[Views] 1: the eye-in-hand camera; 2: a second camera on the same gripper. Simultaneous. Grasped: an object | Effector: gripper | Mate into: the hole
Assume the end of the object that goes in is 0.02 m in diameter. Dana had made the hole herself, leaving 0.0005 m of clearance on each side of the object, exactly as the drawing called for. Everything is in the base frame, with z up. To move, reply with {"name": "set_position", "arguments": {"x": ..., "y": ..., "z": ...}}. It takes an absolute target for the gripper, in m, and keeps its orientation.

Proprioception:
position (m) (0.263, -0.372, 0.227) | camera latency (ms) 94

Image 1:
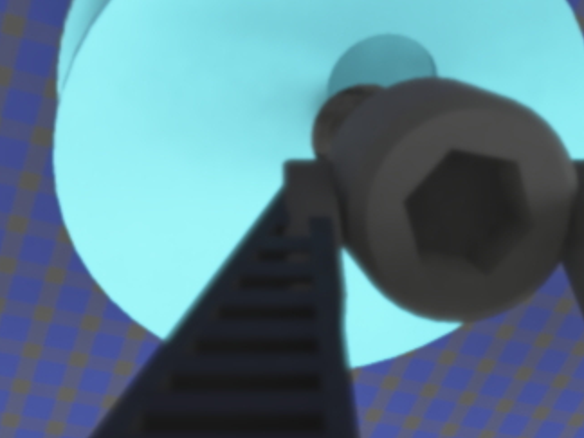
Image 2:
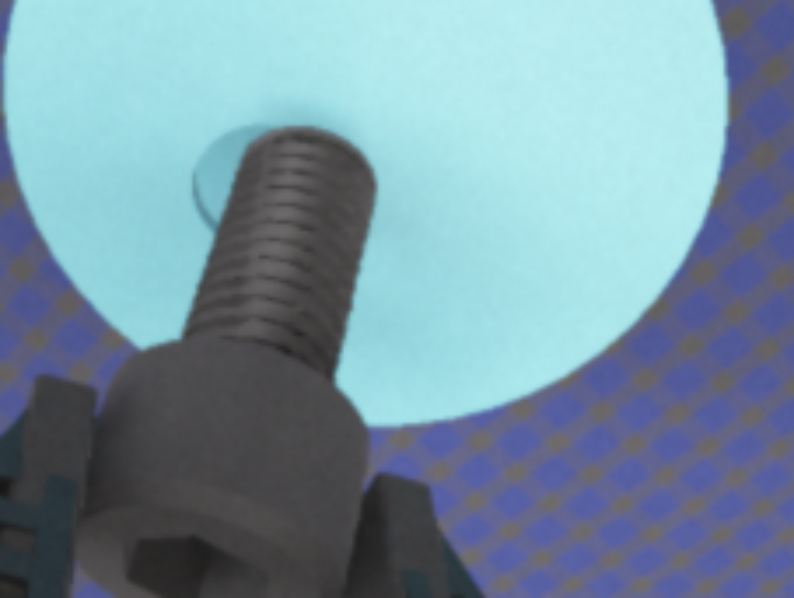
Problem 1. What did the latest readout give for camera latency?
94 ms
